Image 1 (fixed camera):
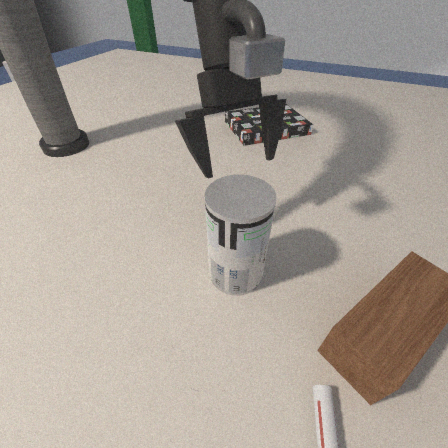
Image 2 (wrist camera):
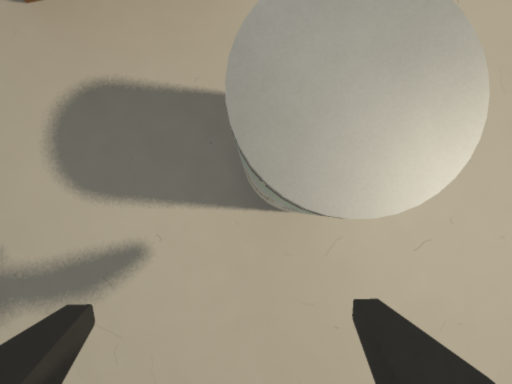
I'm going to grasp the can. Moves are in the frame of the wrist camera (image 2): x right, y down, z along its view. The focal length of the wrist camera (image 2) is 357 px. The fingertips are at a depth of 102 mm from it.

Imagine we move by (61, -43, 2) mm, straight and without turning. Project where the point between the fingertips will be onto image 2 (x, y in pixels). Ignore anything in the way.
(433, 159)

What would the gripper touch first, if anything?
The can

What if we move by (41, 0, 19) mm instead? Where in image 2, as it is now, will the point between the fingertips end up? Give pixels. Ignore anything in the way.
(350, 293)
